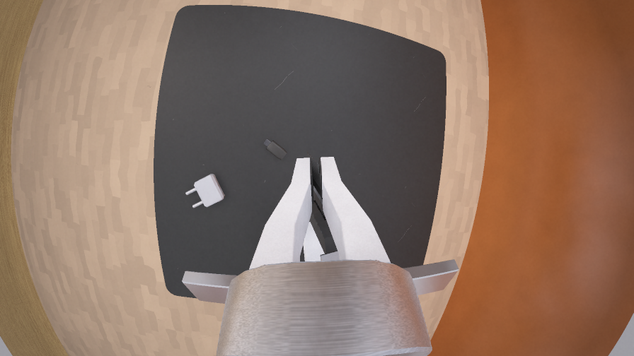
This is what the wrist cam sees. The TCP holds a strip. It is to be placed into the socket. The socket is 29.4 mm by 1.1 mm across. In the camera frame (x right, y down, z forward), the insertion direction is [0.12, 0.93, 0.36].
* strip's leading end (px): (317, 195)

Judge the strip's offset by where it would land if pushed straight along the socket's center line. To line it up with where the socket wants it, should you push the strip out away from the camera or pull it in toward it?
Push out

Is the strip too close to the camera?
Yes.

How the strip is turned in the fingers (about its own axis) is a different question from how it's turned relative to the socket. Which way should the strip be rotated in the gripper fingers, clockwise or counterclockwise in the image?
Clockwise

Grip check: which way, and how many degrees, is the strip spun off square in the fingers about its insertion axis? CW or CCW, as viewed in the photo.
CCW 13°
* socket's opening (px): (319, 209)
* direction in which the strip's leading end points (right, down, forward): [0.12, 0.93, 0.36]

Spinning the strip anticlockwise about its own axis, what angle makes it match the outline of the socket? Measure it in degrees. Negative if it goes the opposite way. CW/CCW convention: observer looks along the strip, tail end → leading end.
0
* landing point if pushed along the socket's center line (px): (319, 211)
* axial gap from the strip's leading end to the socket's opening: 12.0 mm
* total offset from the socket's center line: 2.8 mm
